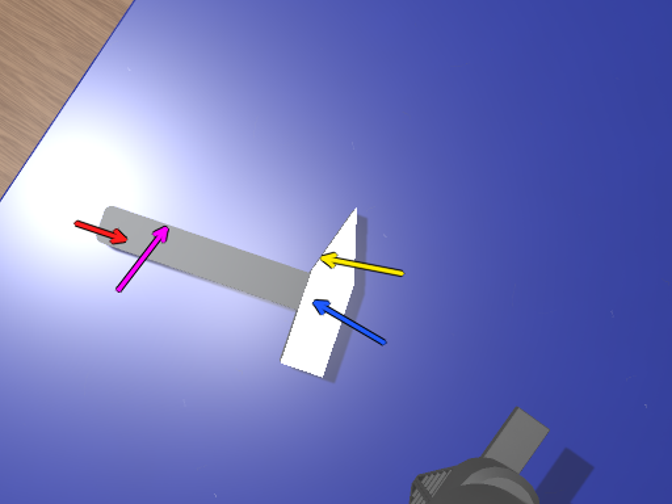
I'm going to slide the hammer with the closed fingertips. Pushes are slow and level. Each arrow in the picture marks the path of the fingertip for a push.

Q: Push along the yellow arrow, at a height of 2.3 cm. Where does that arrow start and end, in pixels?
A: From [401, 273] to [323, 258]

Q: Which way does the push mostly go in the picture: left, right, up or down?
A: left

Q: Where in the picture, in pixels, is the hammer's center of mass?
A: [312, 300]

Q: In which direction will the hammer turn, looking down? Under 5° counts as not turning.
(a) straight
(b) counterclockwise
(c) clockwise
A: b
